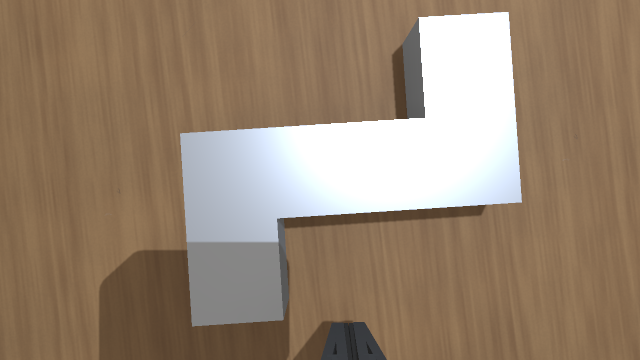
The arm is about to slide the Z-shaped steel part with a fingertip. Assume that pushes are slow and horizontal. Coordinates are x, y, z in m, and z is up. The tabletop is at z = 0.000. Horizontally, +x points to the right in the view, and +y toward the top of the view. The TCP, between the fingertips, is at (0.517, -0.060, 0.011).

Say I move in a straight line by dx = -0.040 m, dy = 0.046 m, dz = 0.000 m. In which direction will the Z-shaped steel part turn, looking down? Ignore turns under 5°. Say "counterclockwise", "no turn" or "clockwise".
clockwise
